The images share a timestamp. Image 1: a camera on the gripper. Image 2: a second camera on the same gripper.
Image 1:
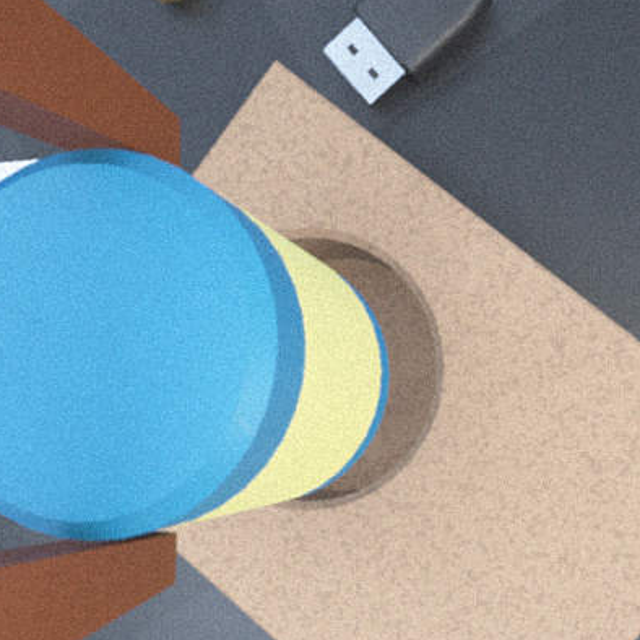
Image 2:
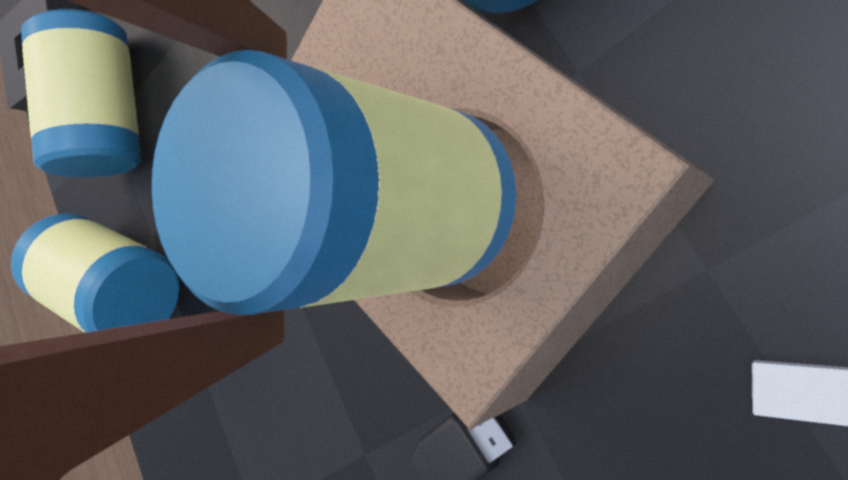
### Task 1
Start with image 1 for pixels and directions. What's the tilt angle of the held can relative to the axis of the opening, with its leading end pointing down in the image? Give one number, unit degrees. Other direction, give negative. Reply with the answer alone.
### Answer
1

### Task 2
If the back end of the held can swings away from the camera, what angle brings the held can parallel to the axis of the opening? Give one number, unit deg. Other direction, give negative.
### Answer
1

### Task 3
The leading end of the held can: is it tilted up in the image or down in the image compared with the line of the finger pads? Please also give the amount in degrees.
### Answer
Down, 1°

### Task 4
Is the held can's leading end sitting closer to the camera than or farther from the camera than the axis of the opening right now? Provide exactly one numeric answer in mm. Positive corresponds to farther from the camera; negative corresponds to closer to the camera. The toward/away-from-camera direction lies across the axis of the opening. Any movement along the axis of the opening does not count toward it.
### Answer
2.3
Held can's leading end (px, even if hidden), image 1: (271, 377)
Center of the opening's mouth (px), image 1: (304, 369)
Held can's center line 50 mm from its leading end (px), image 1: (115, 349)
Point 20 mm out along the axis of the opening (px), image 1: (261, 362)
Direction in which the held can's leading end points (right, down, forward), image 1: [0.19, 0.01, 0.98]
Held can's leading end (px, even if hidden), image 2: (441, 198)
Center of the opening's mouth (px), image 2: (450, 207)
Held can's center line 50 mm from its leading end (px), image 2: (262, 185)
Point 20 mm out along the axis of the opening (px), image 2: (400, 203)
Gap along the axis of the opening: 8.4 mm
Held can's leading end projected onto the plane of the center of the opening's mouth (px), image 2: (460, 200)
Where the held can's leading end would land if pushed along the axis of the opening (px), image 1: (288, 379)

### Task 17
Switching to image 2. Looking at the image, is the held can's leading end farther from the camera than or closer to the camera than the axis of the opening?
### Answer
Closer

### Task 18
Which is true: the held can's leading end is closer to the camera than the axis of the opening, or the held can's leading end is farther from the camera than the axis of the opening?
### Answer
Closer
